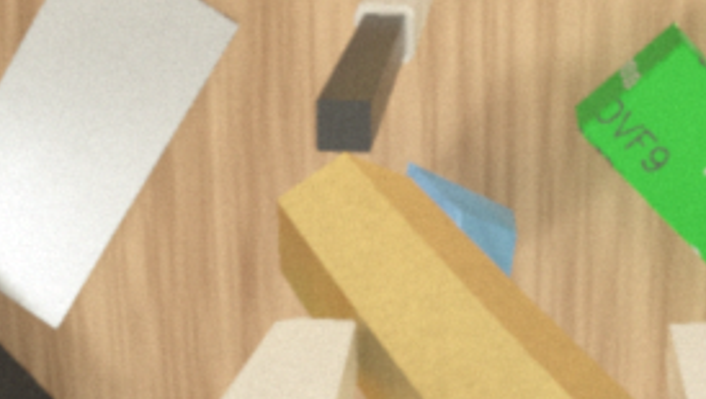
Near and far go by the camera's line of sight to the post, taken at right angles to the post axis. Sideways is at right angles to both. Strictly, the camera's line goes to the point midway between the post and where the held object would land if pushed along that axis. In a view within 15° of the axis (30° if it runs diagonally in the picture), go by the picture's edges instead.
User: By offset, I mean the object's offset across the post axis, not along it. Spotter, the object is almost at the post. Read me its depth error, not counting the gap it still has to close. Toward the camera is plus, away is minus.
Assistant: +2.5 mm

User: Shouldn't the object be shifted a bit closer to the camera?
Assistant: No

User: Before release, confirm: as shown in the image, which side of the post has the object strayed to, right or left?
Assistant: Right

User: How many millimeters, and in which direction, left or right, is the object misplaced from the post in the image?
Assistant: 3.7 mm, right

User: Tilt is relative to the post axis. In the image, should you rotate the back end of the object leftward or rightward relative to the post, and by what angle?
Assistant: Leftward, 28°

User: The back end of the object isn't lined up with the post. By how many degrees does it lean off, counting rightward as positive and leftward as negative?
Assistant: +28°
